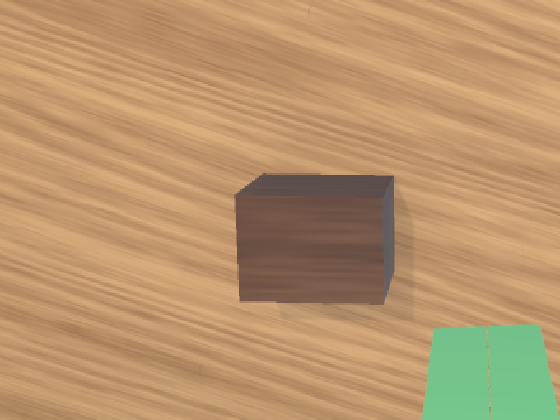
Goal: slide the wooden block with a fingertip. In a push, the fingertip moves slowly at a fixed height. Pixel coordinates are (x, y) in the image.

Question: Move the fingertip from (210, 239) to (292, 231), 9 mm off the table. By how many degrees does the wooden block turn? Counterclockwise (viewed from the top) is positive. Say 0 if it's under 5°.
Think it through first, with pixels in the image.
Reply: In the image, it goes mostly right.
The center of mass is at (320, 235). Projected to the push's height, it's at (325, 228).
The push's line passes through the center of mass.
Pushing right, through the center of mass, slides it with almost no turn.
Answer: 0
